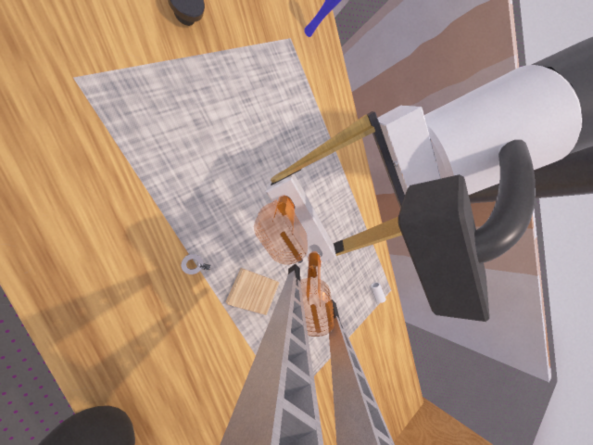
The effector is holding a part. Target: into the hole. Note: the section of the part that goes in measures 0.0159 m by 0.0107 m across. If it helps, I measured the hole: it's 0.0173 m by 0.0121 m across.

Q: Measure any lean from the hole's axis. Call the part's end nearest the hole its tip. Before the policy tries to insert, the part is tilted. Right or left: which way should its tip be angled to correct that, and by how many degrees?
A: Left, 5 degrees
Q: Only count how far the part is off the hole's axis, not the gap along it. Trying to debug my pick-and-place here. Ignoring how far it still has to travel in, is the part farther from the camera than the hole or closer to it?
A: Closer
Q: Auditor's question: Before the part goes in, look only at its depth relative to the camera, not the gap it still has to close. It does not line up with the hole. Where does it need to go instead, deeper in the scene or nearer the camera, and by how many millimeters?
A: Deeper in the scene, 2.8 mm
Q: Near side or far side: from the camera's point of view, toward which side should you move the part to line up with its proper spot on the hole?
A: Far side
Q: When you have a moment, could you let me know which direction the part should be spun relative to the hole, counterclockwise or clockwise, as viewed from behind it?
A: Counterclockwise
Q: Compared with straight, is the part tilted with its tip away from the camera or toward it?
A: It's tilted with its tip toward the camera.
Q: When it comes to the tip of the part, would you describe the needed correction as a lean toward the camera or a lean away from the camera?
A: Away
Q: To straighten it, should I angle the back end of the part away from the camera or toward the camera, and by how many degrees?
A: Toward the camera, 2 degrees
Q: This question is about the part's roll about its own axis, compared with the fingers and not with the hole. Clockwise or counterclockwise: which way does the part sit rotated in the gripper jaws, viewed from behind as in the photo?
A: Clockwise
